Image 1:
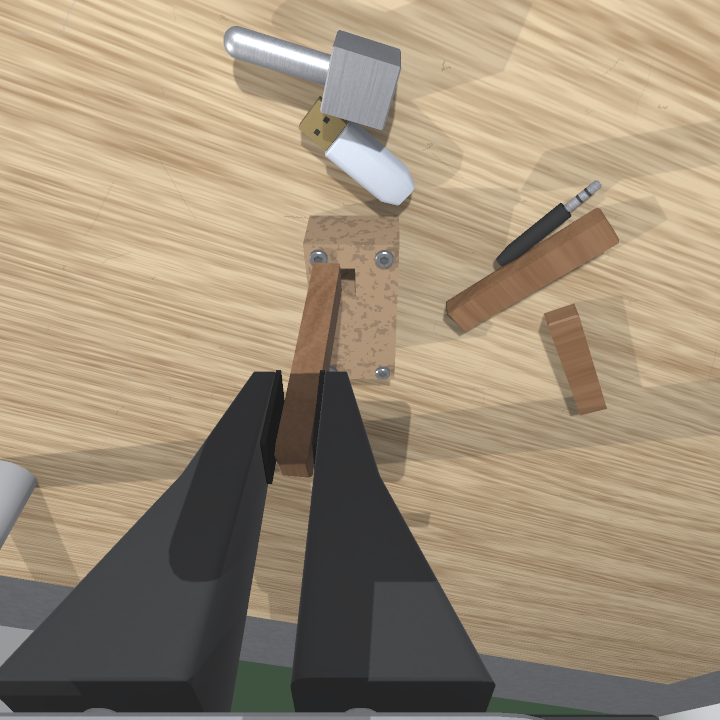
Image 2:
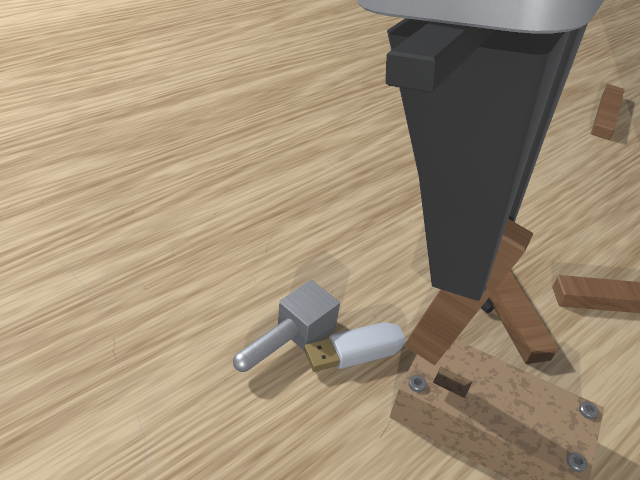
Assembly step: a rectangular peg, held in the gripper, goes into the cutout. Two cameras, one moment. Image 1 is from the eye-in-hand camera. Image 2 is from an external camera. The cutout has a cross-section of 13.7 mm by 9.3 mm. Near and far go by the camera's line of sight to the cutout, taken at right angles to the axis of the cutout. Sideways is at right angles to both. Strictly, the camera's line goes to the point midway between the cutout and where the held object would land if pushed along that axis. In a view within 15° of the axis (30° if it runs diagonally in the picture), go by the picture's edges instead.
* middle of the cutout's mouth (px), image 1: [343, 282]
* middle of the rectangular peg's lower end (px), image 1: [328, 275]
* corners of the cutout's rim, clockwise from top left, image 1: [331, 268], [355, 268], [356, 296], [333, 296]
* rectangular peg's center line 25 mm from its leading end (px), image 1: [318, 331]
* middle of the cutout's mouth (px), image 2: [452, 382]
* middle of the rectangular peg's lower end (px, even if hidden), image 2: [423, 348]
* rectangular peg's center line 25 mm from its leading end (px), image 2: [448, 313]
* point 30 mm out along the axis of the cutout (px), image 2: [473, 335]
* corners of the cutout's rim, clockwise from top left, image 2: [440, 366], [472, 381], [465, 398], [432, 382]
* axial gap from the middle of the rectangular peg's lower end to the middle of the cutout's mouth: 0.0155 m
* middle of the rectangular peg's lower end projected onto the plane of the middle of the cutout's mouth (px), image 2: [415, 371]
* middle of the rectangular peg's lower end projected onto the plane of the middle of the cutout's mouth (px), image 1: [332, 250]
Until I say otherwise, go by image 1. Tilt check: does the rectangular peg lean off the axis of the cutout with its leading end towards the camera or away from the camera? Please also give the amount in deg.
11° towards
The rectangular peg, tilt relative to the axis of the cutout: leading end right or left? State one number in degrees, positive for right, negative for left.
1
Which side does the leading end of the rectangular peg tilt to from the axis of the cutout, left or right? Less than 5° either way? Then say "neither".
neither
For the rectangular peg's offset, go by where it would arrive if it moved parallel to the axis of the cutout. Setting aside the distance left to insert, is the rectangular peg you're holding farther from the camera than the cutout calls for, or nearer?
Nearer
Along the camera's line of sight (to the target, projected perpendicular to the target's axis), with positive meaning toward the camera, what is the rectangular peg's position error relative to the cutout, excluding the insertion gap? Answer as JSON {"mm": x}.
{"mm": 14.1}
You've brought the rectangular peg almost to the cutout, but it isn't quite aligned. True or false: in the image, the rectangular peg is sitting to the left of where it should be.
True
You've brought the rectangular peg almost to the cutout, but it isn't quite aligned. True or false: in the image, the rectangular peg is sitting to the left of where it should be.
True
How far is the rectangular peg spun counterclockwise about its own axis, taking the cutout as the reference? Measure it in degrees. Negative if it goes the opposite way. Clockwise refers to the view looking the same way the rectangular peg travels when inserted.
-1
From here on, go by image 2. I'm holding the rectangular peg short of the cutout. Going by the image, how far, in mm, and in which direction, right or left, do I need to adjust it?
15.1 mm, right
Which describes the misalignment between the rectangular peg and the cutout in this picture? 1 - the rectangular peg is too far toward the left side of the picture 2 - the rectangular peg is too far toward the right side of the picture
1
